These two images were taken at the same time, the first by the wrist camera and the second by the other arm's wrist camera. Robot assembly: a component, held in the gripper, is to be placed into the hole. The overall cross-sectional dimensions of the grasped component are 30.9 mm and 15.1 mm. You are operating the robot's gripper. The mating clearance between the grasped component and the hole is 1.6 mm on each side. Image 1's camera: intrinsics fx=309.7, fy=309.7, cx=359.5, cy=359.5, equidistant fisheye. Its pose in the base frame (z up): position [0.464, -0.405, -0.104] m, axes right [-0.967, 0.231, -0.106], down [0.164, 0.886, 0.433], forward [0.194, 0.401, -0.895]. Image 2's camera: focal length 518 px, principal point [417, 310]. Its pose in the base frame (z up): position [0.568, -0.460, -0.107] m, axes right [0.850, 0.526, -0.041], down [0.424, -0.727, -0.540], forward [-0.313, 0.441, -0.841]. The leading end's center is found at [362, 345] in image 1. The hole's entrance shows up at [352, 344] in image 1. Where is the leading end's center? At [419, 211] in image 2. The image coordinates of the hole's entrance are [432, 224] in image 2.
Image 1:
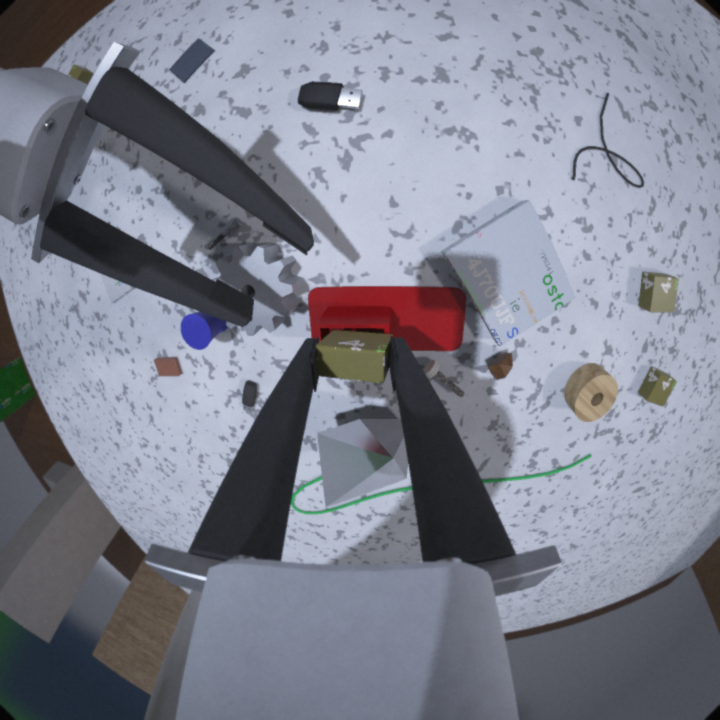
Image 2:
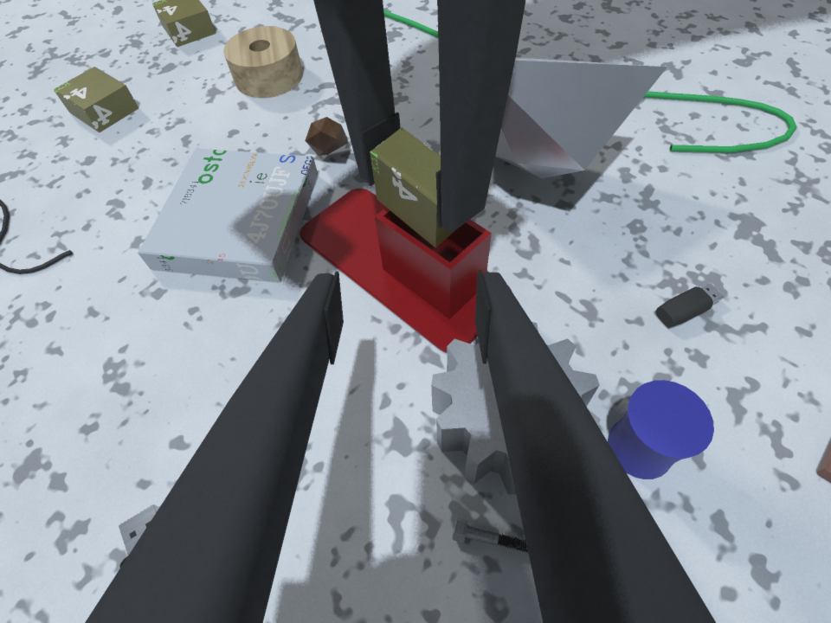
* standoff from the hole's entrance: 3.5 mm
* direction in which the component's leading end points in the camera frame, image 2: [0.02, 0.41, 0.91]
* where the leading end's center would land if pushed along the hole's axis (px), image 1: [363, 343]
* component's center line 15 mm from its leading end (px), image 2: [419, 186]
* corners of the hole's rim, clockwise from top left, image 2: [383, 215], [415, 190], [482, 233], [450, 262]
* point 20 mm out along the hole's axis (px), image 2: [431, 185]
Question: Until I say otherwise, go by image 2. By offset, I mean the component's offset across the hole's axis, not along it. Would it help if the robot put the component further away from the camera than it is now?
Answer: No
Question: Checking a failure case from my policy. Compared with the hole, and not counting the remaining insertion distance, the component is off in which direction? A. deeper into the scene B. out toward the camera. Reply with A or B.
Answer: A
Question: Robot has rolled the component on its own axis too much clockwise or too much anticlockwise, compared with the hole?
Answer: clockwise
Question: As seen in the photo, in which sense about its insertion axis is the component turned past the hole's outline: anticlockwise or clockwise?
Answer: clockwise
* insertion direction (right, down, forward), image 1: [0.11, -0.43, 0.90]
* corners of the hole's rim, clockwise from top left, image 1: [319, 328], [384, 328], [384, 360], [322, 359]
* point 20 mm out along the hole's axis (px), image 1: [347, 360]
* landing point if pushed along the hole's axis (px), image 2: [420, 217]
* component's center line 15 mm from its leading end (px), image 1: [355, 355]
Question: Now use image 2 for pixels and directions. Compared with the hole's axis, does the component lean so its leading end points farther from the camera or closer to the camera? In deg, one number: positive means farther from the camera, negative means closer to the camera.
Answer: 8
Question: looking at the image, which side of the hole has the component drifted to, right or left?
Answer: left
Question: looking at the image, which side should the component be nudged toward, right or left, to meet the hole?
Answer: right
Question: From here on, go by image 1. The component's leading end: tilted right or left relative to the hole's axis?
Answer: right
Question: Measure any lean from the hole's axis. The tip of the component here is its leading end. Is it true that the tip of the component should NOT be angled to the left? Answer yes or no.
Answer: no
